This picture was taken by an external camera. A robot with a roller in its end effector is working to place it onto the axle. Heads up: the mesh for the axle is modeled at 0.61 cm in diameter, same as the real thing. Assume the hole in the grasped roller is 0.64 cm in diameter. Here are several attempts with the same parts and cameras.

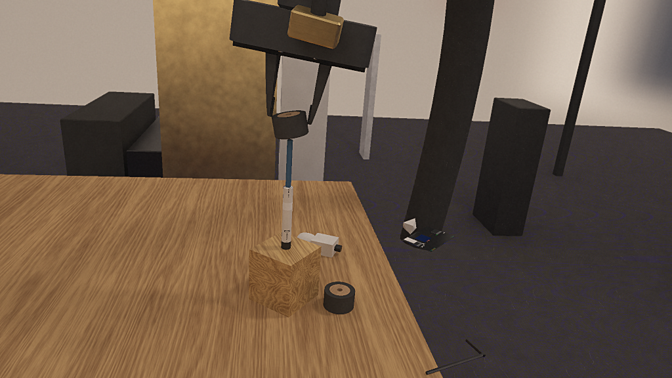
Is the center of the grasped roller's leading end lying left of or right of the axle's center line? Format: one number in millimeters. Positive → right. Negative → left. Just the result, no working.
1.8
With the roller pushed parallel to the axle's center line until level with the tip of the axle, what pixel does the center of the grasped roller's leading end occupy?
[291, 139]

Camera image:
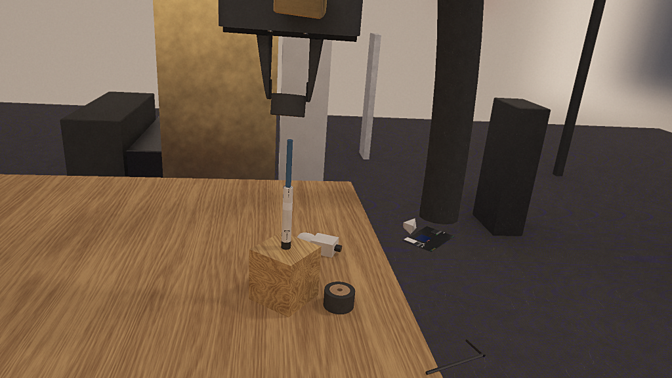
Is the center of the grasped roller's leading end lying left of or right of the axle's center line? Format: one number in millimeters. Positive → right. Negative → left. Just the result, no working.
-3.5
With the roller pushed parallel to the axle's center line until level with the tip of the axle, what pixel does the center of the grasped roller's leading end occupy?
[286, 138]

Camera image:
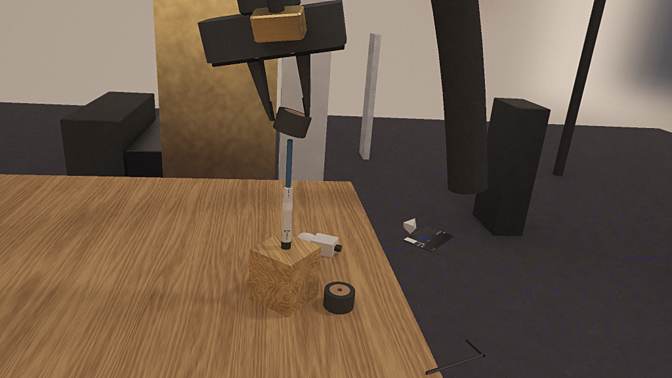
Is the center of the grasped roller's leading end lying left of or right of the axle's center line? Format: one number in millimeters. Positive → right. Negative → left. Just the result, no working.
-1.4
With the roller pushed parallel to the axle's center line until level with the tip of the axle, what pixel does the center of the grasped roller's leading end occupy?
[288, 139]

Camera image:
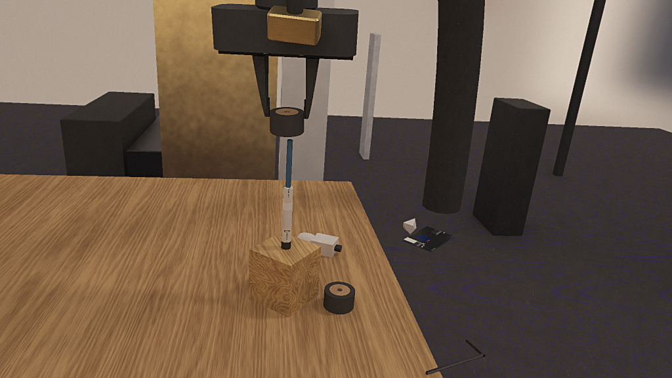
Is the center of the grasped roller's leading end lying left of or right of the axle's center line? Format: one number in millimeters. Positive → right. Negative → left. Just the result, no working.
-3.5
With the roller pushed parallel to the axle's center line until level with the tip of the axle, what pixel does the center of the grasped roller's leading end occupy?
[286, 138]

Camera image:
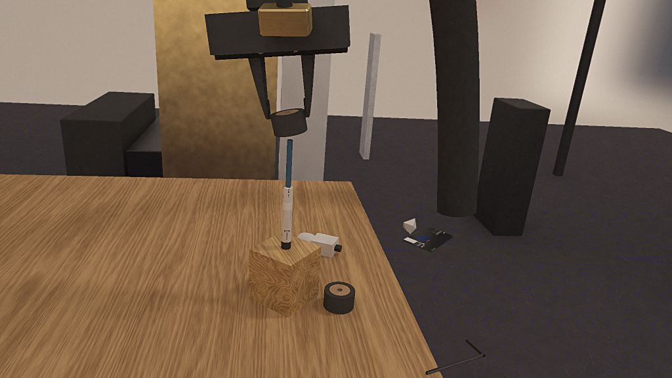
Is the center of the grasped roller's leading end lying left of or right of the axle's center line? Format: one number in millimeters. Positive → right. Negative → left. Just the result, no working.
0.7
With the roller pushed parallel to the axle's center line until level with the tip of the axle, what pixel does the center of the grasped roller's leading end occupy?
[290, 138]

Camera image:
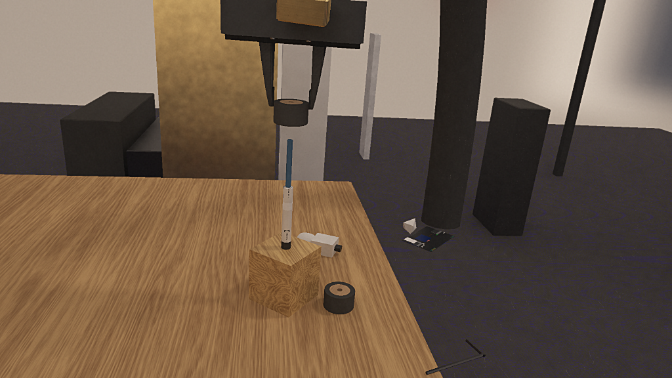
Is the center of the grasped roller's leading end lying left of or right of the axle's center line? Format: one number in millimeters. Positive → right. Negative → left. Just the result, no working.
0.0
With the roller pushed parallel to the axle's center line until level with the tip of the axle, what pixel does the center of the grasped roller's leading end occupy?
[290, 139]

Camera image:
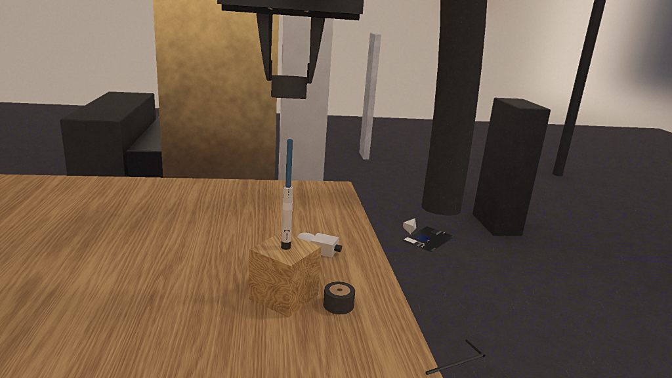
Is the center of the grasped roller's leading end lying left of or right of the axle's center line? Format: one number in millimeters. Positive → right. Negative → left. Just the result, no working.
-2.9
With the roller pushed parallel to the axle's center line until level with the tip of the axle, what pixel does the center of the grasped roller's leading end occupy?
[287, 140]

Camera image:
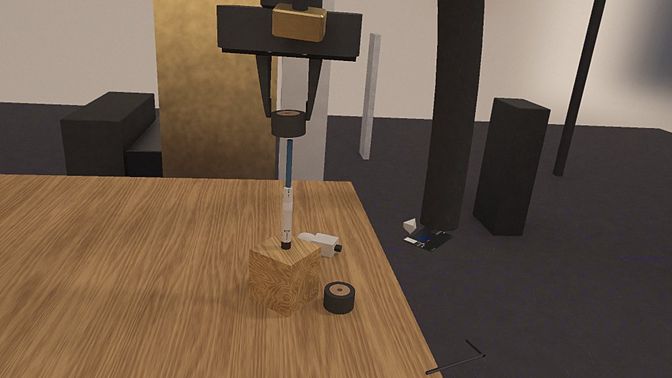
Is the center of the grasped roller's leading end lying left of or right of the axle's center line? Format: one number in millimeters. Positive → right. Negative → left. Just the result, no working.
-1.7
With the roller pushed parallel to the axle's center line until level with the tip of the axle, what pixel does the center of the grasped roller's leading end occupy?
[288, 139]
